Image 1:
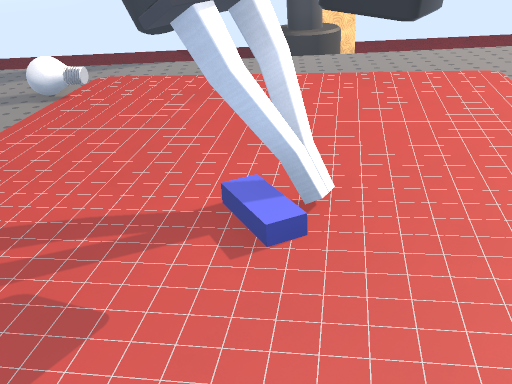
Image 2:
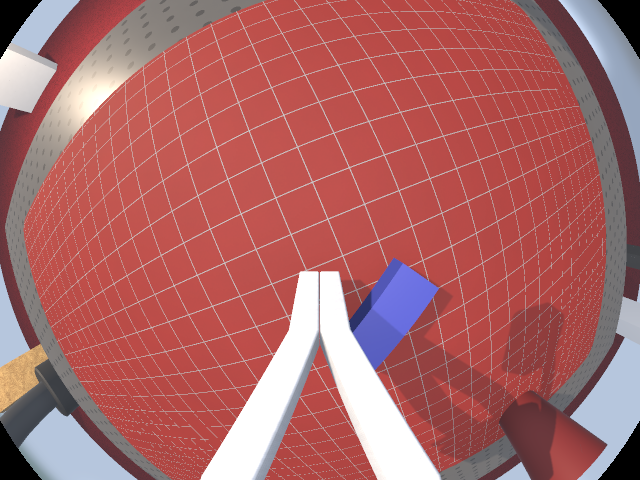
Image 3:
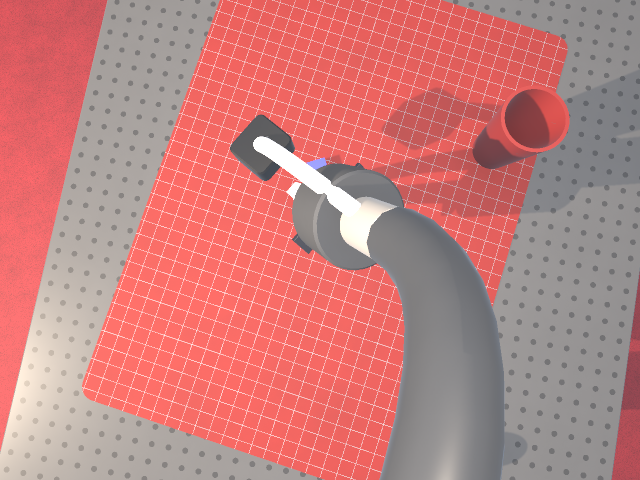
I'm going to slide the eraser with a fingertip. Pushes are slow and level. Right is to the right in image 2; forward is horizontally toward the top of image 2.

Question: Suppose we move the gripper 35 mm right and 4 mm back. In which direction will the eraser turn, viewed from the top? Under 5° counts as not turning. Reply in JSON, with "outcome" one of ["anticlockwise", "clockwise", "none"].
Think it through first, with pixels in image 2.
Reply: The push goes from (319, 281) to (401, 288).
In image 2, it goes mostly right.
The center of mass is at (380, 322).
The push's line passes above the center of mass.
Pushing right, above the center of mass, turns it clockwise.
Answer: {"outcome": "clockwise"}
